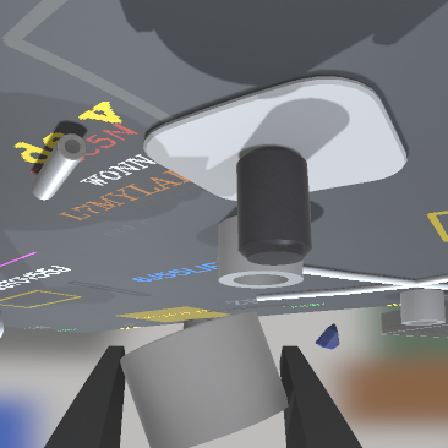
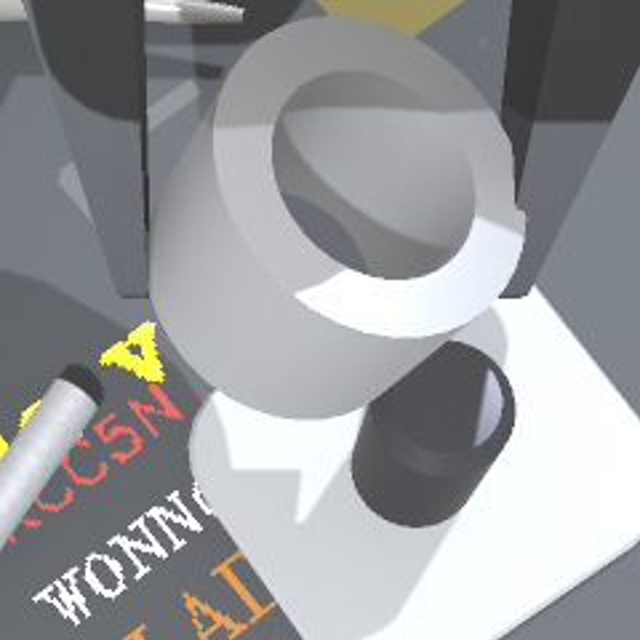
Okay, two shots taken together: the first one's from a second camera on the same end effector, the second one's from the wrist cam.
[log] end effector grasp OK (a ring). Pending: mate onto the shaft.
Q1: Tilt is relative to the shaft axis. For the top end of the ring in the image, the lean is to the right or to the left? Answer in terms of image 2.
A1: right
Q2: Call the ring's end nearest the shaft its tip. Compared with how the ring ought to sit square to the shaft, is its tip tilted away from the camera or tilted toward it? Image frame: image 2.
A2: Toward it
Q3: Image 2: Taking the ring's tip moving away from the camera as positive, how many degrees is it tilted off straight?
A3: -7°
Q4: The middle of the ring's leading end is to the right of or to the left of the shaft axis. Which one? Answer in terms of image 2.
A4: Left
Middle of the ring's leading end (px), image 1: (188, 336)
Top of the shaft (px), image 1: (275, 258)
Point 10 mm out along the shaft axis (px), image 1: (276, 303)
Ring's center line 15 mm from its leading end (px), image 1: (213, 406)
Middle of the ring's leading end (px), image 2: (285, 280)
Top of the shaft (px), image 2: (446, 400)
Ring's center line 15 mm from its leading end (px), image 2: (352, 202)
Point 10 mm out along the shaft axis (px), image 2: (464, 364)
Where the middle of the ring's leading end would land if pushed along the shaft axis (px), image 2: (276, 354)
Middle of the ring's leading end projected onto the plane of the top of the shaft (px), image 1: (188, 251)
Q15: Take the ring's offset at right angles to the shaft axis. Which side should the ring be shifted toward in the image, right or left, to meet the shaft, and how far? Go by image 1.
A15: Right, 18.6 mm
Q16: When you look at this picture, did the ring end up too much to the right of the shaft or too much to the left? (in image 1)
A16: left
